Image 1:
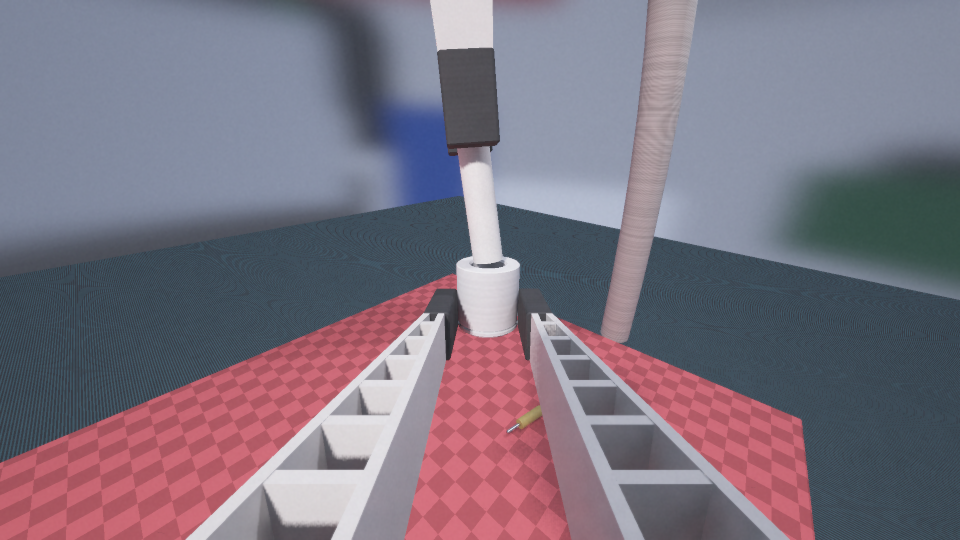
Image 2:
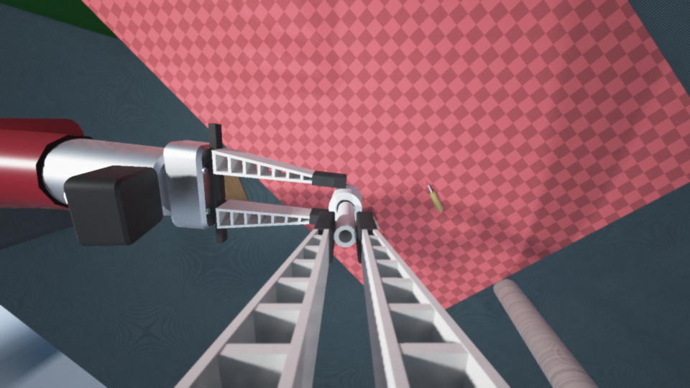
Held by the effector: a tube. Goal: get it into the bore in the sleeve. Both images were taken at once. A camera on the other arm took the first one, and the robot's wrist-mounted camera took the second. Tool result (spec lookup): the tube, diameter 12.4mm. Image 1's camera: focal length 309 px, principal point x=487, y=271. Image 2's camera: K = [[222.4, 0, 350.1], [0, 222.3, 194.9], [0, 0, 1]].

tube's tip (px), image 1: x=488, y=260
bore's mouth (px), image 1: x=488, y=263
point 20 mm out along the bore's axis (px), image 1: x=488, y=214
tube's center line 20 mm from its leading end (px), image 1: x=481, y=212
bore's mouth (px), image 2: x=345, y=208
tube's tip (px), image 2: x=346, y=209
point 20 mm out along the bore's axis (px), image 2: x=343, y=218
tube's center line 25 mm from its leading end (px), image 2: x=345, y=218
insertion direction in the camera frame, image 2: [0.04, -0.30, 0.95]
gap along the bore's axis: 1.0 mm
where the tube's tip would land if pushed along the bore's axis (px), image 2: x=346, y=208
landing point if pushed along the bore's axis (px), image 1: x=488, y=262
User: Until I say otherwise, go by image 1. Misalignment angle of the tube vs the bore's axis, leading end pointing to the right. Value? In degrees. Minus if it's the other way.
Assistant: 8
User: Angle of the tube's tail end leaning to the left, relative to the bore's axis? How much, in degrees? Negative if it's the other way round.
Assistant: 8
